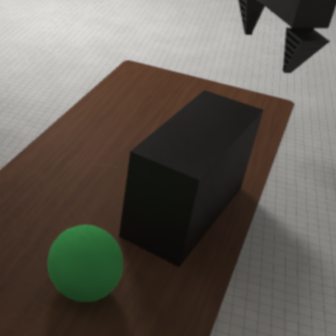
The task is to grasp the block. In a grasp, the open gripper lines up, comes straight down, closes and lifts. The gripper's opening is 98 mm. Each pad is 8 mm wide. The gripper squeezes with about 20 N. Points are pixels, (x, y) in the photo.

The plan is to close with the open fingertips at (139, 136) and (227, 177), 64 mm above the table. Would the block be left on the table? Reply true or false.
false
